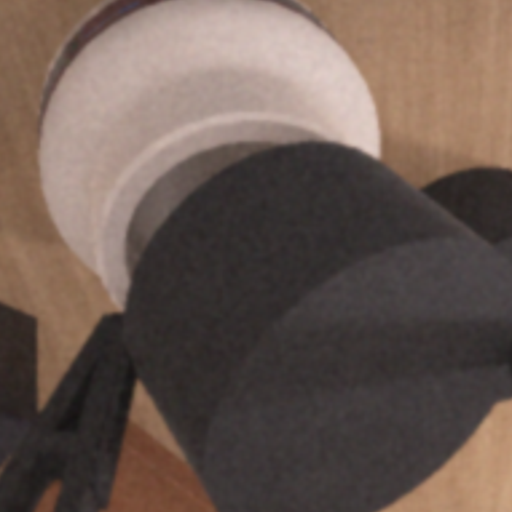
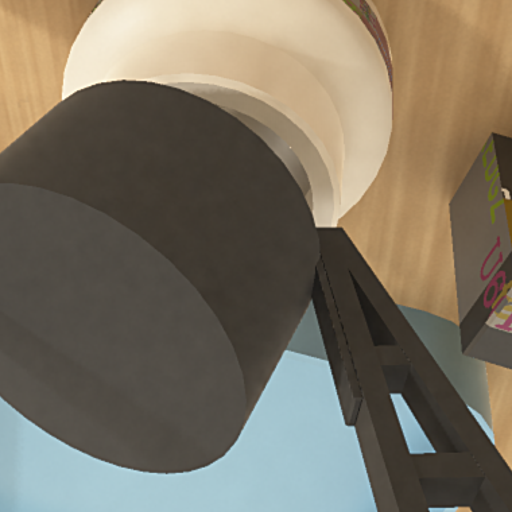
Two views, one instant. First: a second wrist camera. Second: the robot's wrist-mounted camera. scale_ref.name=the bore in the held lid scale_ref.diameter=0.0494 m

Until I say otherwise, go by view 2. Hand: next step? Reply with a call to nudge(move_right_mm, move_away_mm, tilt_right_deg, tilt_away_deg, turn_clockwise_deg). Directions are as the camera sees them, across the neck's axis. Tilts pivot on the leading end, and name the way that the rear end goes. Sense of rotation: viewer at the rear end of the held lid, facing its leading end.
nudge(3.8, 1.4, 15, -3, 0)
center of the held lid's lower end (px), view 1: [279, 291]
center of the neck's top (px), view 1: [244, 247]
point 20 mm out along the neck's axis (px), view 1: [271, 323]
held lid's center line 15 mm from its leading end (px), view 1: [327, 345]
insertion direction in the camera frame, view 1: [-0.26, -0.63, 0.73]
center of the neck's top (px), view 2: [196, 201]
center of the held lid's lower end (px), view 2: [165, 226]
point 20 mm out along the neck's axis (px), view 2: [173, 279]
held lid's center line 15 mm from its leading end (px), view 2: [119, 282]
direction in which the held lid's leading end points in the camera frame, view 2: [0.49, -0.58, 0.65]
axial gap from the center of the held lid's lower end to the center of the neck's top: 10.3 mm
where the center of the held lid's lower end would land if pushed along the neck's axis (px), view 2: [177, 188]
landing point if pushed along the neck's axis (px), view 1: [265, 254]
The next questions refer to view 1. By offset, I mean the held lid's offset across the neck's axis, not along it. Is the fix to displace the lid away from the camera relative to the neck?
No
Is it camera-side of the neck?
No.
